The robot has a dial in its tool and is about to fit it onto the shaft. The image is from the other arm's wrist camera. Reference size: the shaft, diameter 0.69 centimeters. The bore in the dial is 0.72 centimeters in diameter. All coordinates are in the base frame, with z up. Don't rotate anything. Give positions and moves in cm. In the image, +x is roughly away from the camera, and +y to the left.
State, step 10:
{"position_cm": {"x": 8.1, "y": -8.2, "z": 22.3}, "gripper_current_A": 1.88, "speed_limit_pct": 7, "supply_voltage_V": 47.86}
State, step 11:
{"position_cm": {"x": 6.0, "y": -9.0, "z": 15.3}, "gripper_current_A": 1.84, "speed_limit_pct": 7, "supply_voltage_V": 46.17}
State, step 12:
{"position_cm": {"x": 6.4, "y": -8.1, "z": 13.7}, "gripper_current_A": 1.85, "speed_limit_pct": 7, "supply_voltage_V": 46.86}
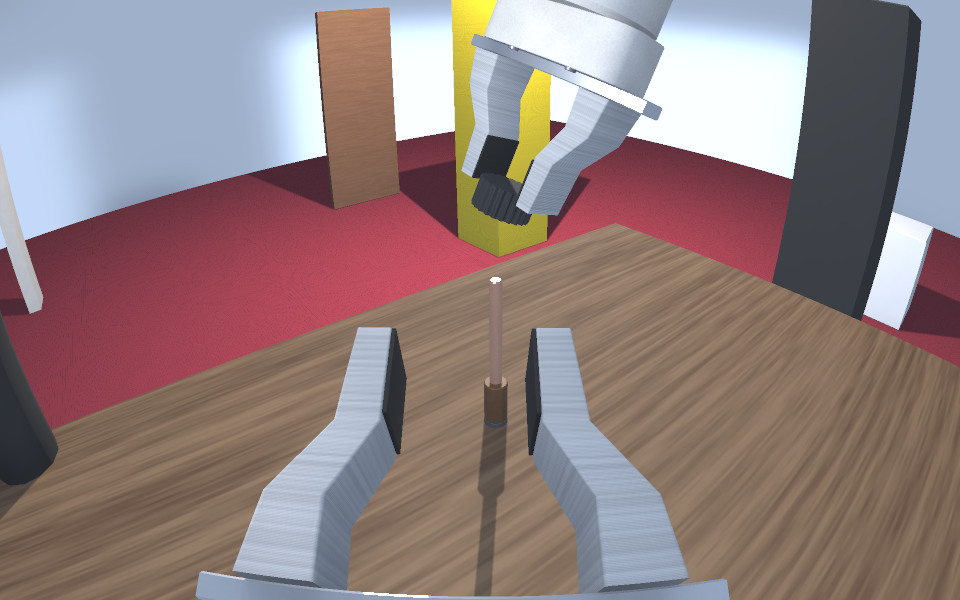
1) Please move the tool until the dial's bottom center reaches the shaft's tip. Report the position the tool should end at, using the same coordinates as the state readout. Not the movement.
{"x": 6.3, "y": -7.9, "z": 10.2}

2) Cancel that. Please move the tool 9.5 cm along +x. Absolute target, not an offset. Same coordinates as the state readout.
{"x": 15.9, "y": -8.1, "z": 13.7}
